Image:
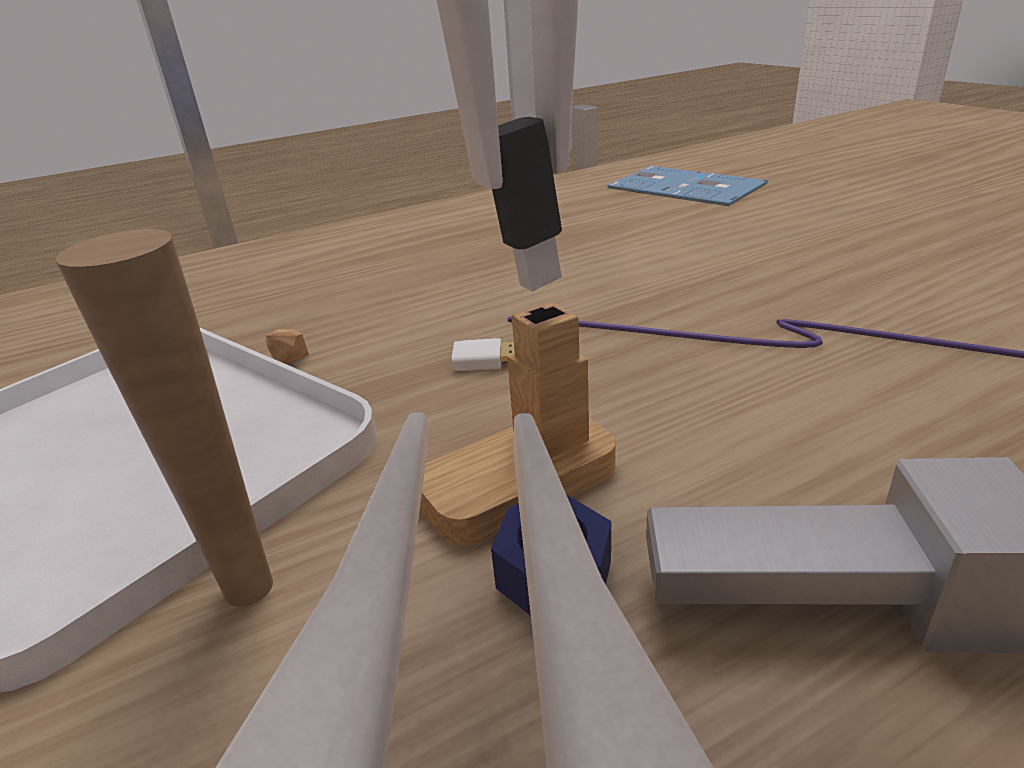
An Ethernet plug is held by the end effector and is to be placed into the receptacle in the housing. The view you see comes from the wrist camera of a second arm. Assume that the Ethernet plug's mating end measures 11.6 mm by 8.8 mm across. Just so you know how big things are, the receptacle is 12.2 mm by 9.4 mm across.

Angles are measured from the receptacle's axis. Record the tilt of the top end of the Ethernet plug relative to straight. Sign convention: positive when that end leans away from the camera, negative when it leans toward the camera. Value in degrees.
-2°

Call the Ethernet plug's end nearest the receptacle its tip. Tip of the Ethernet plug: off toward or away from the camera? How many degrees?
Away, 2°

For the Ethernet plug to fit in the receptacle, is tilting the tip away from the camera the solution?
No

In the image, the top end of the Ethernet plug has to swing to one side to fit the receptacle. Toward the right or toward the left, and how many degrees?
Toward the right, 7°

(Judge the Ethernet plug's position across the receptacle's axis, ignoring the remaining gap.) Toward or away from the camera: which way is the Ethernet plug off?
Toward the camera
